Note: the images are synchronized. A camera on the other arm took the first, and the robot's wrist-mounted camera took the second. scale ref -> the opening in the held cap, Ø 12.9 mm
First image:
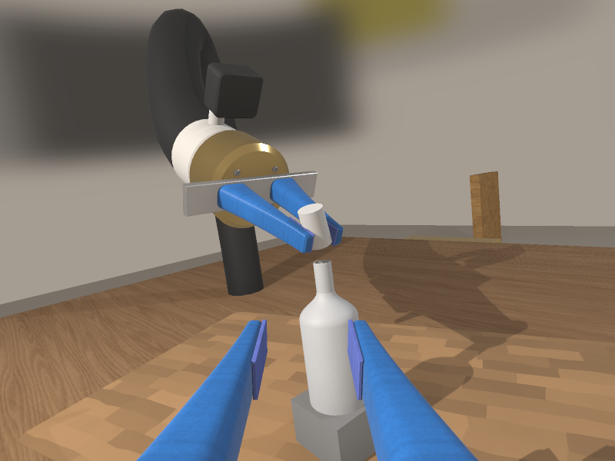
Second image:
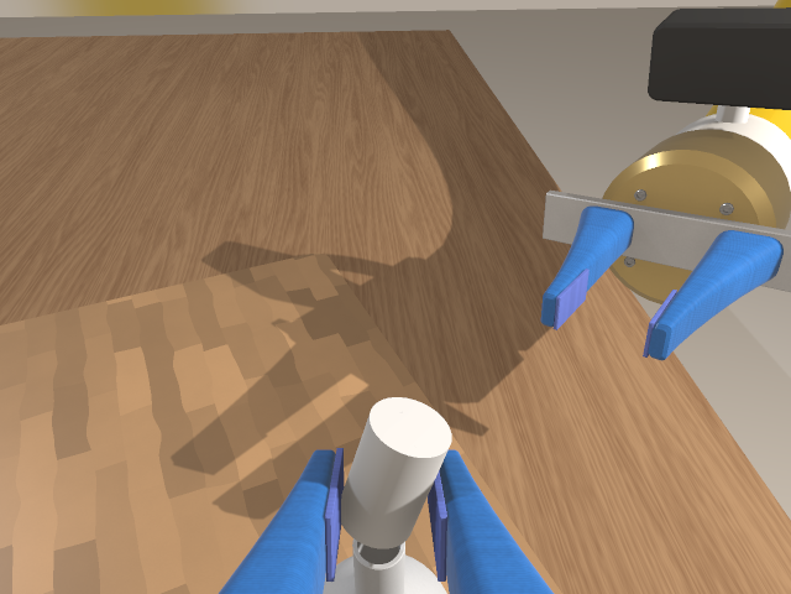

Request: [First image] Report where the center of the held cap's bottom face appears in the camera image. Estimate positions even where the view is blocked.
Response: (319, 244)
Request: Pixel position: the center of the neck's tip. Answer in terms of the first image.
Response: (322, 261)
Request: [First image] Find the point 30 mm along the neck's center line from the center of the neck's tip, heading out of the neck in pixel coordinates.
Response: (316, 216)
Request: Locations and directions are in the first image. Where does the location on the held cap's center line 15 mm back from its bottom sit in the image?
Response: (314, 223)
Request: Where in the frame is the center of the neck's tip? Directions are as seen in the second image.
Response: (379, 543)
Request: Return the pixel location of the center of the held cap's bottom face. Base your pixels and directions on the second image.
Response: (375, 515)
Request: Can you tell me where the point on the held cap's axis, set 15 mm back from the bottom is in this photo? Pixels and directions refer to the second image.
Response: (395, 465)
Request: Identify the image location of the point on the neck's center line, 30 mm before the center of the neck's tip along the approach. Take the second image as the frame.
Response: (378, 457)
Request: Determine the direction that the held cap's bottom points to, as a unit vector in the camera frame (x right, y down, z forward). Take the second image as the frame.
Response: [-0.27, 0.84, 0.47]
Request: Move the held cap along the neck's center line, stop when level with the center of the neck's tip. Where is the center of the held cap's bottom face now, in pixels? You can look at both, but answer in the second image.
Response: (375, 547)
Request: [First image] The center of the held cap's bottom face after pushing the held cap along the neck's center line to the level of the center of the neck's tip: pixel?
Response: (322, 261)
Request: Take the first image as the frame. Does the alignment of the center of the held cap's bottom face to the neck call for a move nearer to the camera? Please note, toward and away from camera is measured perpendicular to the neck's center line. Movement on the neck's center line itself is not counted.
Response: Yes
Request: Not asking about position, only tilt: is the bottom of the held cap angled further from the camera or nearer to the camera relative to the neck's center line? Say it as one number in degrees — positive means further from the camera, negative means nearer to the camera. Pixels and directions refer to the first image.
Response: 16
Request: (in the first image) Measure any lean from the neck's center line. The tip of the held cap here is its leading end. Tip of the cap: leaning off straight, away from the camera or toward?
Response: Away
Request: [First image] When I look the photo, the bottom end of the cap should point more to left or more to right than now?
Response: left
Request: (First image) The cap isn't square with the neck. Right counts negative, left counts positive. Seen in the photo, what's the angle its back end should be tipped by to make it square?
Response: -8°
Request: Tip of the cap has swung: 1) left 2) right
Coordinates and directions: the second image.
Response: 1
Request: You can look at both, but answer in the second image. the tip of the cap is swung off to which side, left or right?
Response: left
